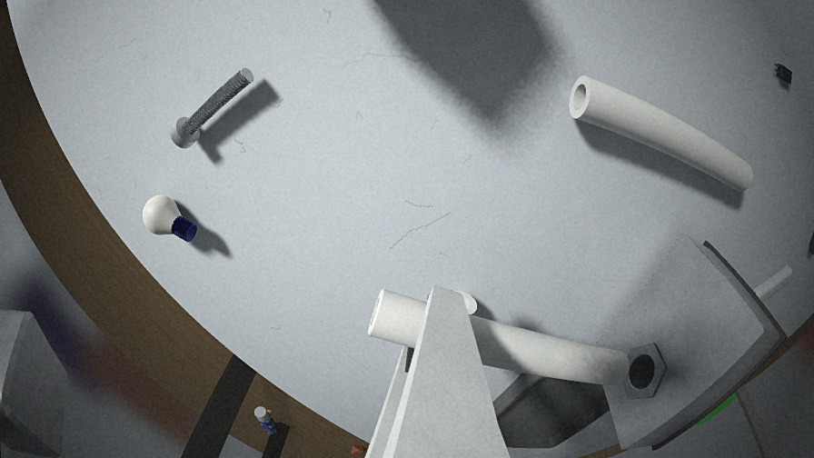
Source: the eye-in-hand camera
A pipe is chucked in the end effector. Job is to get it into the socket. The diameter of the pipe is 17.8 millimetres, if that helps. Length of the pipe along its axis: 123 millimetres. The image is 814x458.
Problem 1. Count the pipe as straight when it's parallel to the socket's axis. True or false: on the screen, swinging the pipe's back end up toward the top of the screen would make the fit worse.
True
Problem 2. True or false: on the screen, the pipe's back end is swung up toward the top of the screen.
True
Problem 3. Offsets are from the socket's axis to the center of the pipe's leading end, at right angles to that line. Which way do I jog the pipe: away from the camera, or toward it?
away
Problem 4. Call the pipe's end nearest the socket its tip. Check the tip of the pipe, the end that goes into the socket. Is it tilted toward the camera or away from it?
Away from it
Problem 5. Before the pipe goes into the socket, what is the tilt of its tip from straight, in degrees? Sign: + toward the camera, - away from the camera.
-2°
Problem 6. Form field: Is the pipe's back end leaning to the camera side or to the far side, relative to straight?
The back end leans 2° to the camera side.
